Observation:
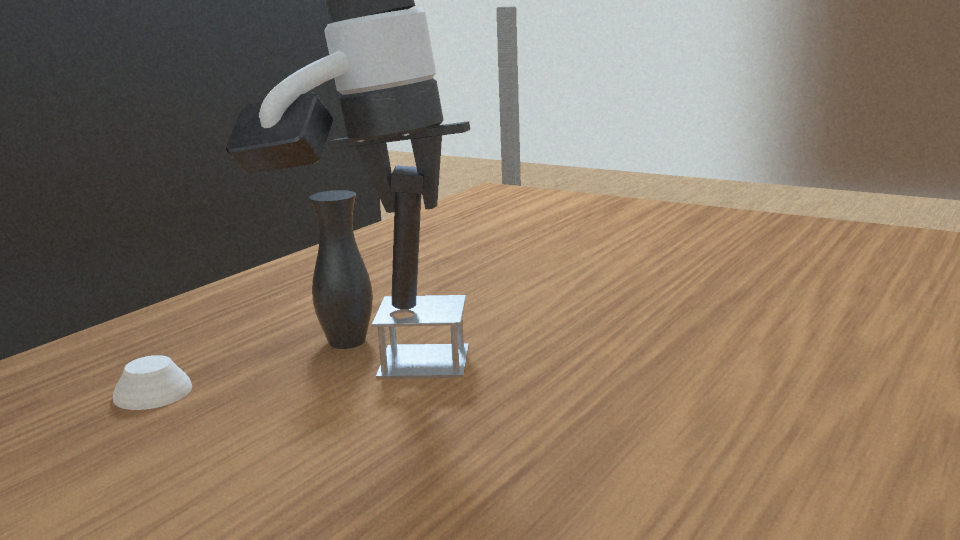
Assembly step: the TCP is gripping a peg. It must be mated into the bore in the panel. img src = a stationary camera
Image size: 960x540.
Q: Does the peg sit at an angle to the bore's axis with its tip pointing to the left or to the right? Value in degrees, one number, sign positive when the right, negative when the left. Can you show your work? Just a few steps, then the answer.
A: Tip at (403, 304)
50 mm back along its center line: (406, 240)
If it were straight, that would be at (398, 239)
The difference has a component of 7.3 px to the right
At about 1.41 px/mm, that's 7.3 / 1.41 = 5.2 mm
Its top leans asin(5.2 / 50) = 6° that way, so its tip points to the left
Final answer: -6
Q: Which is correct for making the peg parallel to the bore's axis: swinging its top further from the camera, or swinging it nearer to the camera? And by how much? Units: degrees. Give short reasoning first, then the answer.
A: If it were straight, the peg would be seen about 70° from end-on
It's seen about 65° from end-on
Its top leans 70 - 65 = 5° nearer to the camera, so its tip points further from the camera
Final answer: further, 5°
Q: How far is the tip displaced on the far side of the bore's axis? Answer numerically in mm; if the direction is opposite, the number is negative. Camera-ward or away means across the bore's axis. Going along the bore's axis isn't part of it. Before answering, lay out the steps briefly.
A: Tip at (403, 304), bore at (402, 313)
Gap along the axis ≈ 6.0 mm
Pushed straight in, it lands at (404, 312)
Its miss has a component of 1.2 px further from the camera
Scale that way ≈ 0.48 px/mm
Offset = 1.2 / 0.48 = 2.5 mm
Final answer: 2.5
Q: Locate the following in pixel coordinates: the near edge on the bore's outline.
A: (402, 318)
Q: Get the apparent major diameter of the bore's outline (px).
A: 26 px
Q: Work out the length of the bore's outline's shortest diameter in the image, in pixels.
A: 9 px
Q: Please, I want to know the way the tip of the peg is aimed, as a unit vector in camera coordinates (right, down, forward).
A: [-0.07, 0.92, 0.40]
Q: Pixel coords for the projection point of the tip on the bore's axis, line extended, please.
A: (401, 306)
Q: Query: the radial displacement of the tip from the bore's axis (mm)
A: 3.0 mm
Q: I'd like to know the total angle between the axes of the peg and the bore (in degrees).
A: 8°
